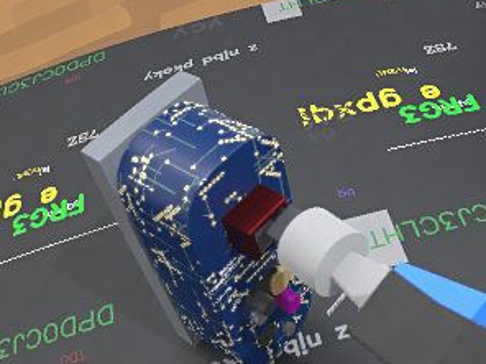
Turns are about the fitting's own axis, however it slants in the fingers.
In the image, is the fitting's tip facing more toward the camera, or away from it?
away

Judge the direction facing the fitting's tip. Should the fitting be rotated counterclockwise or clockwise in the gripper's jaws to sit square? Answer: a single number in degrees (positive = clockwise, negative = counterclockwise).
10.0

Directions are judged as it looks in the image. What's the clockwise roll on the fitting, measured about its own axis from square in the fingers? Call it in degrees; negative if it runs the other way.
10.0
